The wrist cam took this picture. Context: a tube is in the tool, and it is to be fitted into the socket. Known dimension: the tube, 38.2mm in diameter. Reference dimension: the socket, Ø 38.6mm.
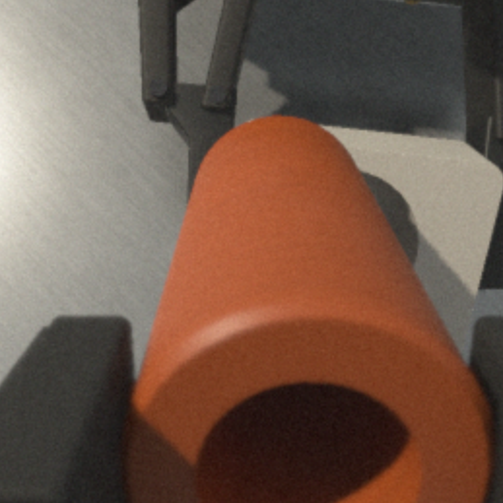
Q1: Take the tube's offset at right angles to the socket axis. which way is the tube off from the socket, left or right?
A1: left
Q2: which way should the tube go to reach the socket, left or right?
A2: right
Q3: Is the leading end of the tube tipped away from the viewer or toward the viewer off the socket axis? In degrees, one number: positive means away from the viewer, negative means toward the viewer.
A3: 0
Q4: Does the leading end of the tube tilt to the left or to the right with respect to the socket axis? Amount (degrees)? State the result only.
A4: 0 degrees
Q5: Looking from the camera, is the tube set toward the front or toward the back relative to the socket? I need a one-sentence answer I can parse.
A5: It is set toward the front.
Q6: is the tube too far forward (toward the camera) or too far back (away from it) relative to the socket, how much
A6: too far forward, 17 mm
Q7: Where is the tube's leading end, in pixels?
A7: [277, 201]
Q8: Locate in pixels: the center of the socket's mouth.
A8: [339, 247]
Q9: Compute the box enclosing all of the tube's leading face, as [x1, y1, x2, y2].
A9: [193, 115, 362, 280]
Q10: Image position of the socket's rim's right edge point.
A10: [417, 229]
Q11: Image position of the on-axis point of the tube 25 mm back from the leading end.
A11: [281, 237]
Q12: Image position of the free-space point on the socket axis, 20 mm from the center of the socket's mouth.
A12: [349, 277]
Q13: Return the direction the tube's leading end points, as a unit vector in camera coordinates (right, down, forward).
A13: [0.00, -0.40, 0.92]
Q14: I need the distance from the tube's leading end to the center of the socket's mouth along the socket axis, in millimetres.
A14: 9
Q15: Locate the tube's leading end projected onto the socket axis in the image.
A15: [343, 259]
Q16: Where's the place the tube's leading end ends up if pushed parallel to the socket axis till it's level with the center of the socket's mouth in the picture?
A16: [276, 191]
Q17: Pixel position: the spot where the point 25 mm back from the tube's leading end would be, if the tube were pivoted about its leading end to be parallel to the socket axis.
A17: [281, 237]
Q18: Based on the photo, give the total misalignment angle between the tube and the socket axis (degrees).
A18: 0
